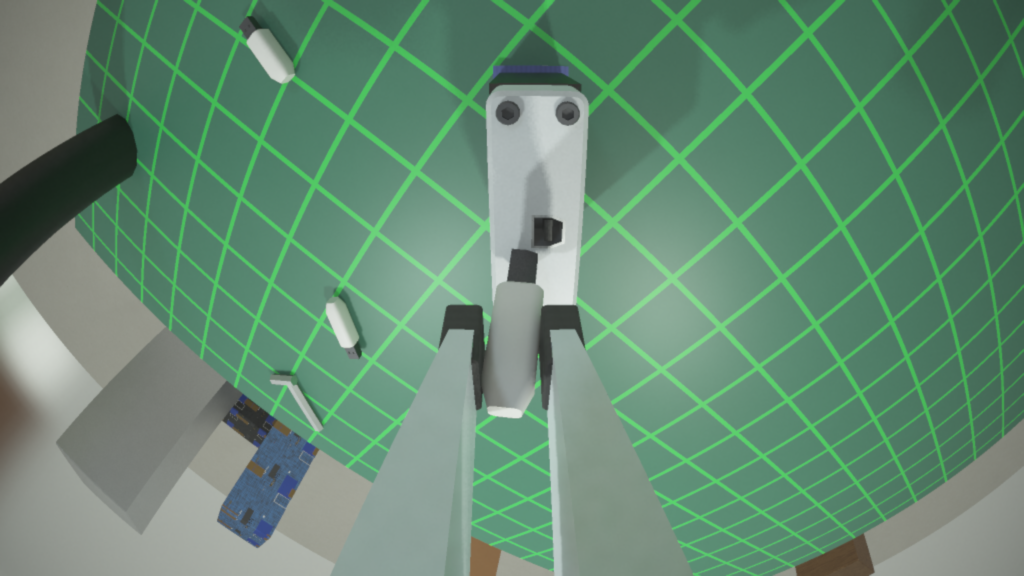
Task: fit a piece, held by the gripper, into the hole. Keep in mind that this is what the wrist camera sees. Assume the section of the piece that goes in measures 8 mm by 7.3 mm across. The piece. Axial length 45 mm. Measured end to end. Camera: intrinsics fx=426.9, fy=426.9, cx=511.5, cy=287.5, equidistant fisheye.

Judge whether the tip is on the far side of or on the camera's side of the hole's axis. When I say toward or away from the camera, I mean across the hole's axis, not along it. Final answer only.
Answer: far side

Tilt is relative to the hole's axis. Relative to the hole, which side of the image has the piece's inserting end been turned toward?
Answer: Right

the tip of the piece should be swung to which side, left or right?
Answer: left

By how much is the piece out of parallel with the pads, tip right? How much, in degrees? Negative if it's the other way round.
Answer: 6.8

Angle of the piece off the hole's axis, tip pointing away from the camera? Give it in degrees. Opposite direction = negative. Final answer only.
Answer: -22.5

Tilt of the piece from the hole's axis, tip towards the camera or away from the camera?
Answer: towards

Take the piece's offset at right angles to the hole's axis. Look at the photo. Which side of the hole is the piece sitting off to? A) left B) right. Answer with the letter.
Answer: A

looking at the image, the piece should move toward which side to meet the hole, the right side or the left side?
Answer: the right side
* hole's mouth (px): (548, 231)
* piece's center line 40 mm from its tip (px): (507, 393)
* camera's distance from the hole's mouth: 11.8 cm
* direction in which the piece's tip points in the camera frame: [0.12, -0.81, 0.57]
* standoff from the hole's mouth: 1.9 mm
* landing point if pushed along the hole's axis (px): (524, 255)
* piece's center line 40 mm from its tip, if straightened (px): (525, 351)
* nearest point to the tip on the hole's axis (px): (548, 234)
